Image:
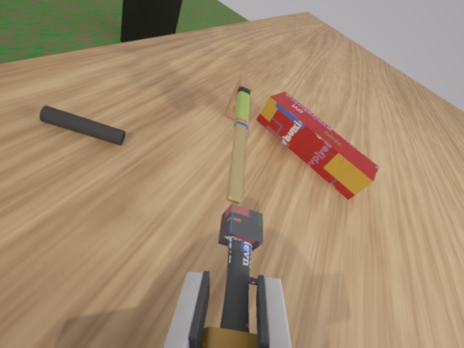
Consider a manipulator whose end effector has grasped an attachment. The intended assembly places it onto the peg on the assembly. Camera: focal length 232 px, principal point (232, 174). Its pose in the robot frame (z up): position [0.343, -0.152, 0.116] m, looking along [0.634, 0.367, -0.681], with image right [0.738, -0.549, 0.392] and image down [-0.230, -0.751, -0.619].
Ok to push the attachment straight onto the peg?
Not yet. Tilt the attachment's rear end 3° nearer to the camera, pivoting on its leading end. Turn it 2° anticlockwise, as seen from its rear end. Move the attachment 4 mm to the left and 1 mm further from the camera. Then guide it straight on.

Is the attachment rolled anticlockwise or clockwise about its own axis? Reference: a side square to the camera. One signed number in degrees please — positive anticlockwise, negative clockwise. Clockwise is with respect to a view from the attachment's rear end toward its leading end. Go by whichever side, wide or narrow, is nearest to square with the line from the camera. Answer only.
-25

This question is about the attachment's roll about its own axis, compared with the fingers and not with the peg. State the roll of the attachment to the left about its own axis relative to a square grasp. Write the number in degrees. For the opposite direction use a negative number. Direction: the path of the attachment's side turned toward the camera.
-25

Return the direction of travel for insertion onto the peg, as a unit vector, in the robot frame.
[0.66, 0.75, 0.00]

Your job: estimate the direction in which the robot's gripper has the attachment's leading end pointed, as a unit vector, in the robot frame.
[0.65, 0.76, 0.05]

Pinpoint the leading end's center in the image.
(242, 214)

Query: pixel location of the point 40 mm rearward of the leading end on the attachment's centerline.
(235, 312)

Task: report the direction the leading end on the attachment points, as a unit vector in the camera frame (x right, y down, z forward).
[0.08, -0.75, 0.65]

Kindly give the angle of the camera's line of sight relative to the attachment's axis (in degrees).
59°

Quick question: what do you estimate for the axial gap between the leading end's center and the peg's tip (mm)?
7 mm

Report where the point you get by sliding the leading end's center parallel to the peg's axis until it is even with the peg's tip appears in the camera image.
(242, 201)

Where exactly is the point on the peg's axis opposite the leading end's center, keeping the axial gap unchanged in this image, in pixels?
(232, 214)

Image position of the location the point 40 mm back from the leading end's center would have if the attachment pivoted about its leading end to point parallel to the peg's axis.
(236, 311)
